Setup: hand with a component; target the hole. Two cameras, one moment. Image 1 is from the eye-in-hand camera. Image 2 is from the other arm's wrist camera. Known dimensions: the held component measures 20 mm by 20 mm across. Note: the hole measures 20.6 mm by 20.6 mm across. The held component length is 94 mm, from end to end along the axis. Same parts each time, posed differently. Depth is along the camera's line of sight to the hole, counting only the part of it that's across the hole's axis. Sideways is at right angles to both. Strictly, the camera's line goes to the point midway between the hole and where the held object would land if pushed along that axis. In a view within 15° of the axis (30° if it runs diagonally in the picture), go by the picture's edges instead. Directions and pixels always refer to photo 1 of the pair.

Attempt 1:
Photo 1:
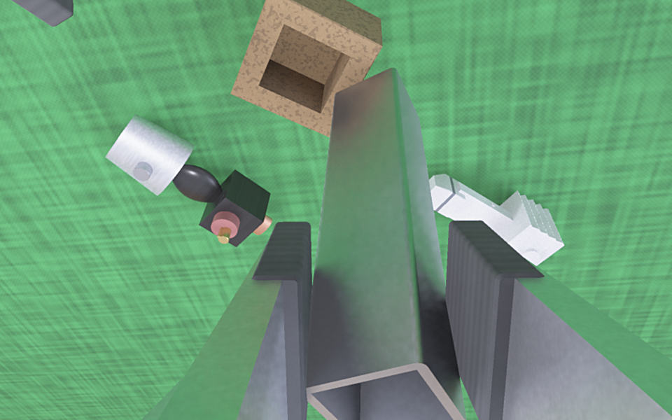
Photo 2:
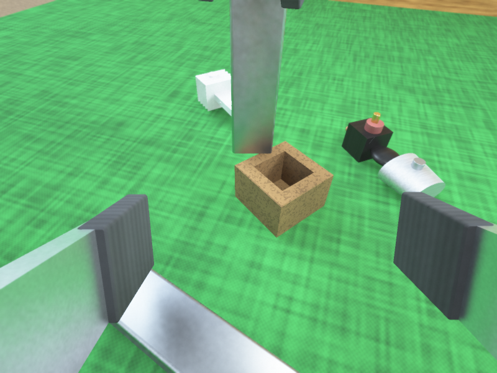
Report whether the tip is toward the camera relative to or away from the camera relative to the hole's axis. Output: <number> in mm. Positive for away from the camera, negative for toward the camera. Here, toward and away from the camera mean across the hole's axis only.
8.5
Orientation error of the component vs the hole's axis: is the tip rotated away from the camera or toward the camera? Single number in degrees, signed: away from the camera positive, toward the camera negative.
0
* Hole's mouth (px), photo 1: [303, 71]
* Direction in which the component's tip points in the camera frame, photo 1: [0.05, -0.65, 0.76]

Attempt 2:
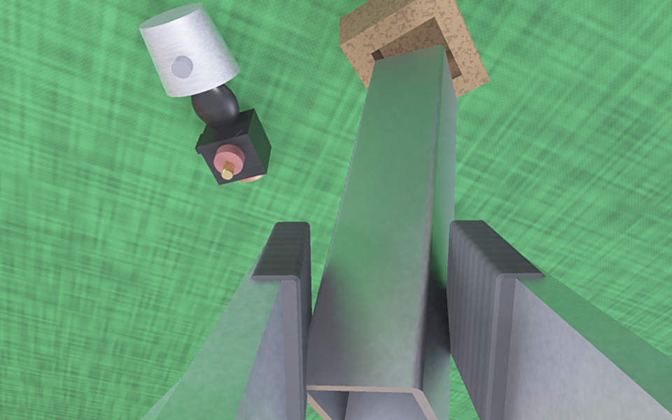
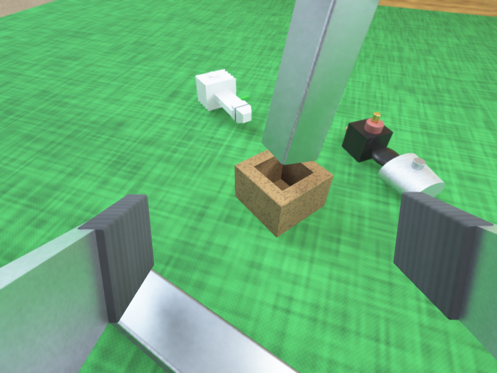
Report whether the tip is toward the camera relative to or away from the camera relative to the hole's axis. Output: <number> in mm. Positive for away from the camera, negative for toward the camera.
0.5
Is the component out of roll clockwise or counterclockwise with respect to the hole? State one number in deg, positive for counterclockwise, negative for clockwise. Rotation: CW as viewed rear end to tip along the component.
-11
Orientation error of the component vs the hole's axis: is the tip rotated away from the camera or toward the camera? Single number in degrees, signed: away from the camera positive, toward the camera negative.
-3
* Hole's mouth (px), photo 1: [417, 64]
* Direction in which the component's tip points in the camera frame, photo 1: [0.18, -0.73, 0.66]

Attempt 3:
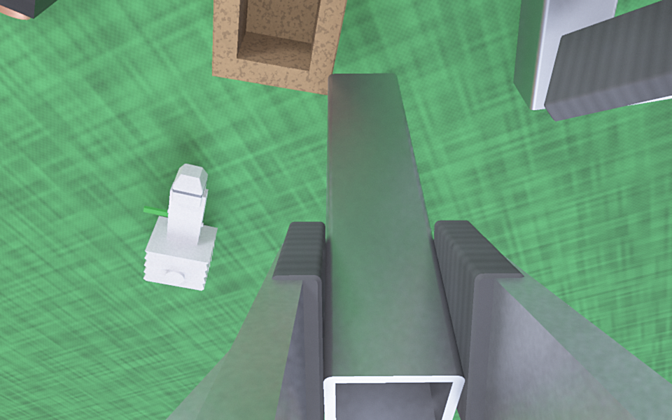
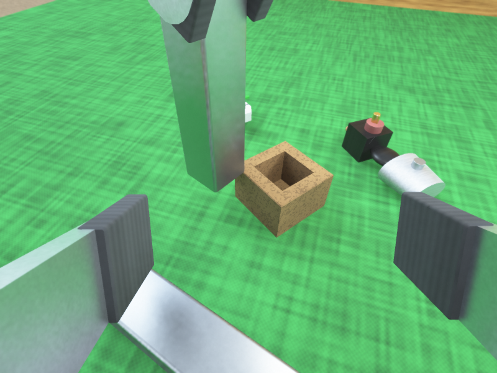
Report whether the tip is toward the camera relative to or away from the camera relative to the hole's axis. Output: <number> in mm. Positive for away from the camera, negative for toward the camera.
21.3
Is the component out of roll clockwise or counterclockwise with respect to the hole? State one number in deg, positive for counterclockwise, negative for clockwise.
11
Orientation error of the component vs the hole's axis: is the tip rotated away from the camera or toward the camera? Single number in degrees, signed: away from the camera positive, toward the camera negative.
0
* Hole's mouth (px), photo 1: [277, 29]
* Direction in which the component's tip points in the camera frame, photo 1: [-0.01, -0.66, 0.75]

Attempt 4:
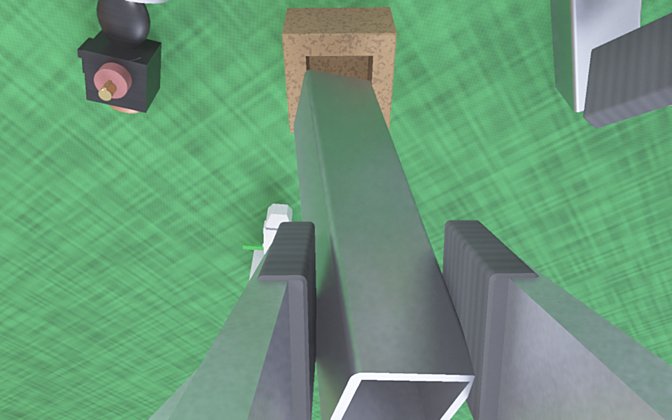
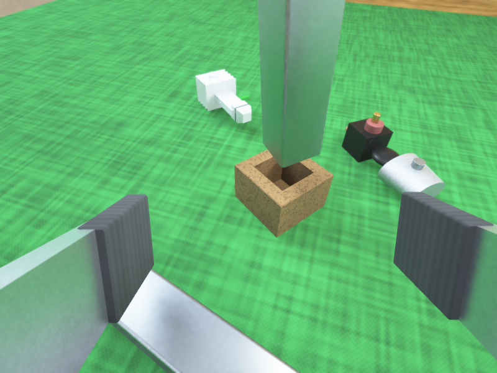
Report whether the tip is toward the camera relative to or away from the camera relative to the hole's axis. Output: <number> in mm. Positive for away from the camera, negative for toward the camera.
-0.2
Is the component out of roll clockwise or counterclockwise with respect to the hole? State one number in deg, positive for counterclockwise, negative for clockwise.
-14
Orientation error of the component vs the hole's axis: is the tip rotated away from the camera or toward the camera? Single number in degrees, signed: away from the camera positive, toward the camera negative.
0
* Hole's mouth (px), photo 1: [339, 86]
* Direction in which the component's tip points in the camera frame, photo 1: [-0.12, -0.65, 0.75]
